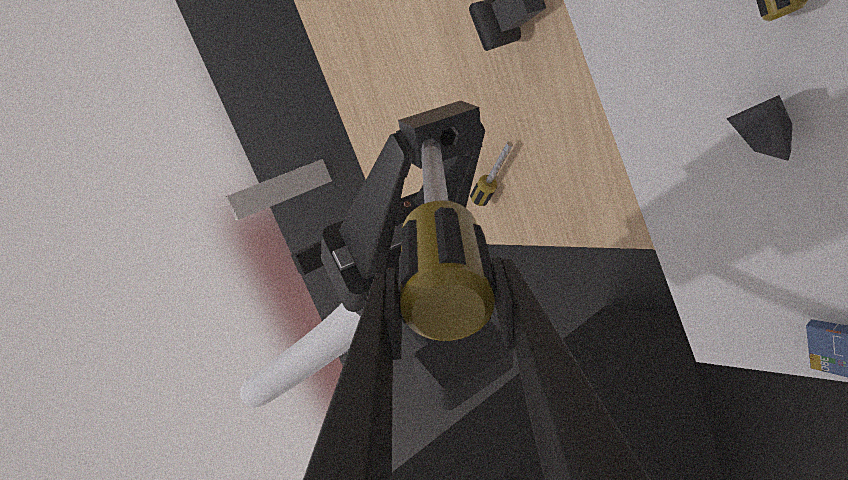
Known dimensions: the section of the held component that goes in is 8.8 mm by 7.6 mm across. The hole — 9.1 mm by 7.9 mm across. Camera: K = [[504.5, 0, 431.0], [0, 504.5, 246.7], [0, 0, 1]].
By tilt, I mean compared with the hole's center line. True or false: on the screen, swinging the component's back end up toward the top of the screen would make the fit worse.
False
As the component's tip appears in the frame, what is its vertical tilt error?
Tip tilted up
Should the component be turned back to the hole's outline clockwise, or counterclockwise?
clockwise
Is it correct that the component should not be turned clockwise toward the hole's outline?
No
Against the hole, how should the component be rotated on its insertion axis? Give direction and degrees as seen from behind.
Clockwise 9°
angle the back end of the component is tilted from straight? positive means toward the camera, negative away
+22°
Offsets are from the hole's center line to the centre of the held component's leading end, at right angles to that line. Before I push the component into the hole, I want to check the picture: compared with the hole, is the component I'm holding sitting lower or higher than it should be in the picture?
lower
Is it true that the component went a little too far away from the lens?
No
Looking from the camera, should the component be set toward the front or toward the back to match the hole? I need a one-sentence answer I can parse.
It should be set toward the back.
